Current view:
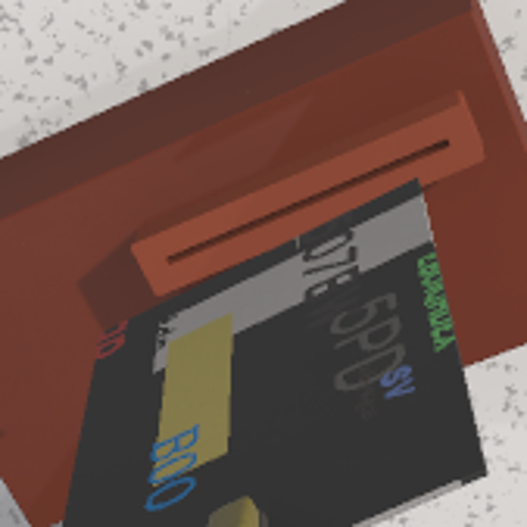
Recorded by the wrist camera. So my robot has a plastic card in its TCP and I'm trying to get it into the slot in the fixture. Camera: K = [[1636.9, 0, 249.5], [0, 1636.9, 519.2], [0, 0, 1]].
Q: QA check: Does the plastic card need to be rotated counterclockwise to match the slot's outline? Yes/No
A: No
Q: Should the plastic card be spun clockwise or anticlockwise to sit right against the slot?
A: clockwise
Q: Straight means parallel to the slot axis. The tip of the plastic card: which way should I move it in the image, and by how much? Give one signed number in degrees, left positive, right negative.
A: -3°
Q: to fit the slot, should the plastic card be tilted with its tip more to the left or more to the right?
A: right
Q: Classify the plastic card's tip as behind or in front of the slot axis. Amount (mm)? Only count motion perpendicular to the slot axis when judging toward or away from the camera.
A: 7.1 mm in front
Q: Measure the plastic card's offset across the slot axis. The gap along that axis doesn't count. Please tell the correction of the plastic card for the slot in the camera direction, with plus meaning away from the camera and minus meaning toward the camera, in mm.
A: +7.1 mm
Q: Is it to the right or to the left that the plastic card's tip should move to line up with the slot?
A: Right
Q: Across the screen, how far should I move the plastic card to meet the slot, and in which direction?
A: 6.7 mm to the right
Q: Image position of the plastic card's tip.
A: (255, 259)
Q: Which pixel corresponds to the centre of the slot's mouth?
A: (303, 203)
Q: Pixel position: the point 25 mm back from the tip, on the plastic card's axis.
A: (255, 330)
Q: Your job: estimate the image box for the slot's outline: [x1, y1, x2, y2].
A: [168, 140, 446, 263]
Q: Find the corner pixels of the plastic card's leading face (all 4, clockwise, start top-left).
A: (107, 328), (408, 181), (411, 186), (110, 333)
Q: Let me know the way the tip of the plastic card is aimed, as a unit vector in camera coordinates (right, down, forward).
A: [0.01, -0.53, 0.85]
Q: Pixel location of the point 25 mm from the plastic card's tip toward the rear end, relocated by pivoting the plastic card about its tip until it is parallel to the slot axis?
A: (245, 329)
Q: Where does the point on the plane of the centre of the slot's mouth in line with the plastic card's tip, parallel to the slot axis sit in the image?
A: (270, 160)
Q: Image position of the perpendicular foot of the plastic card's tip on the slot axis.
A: (295, 307)
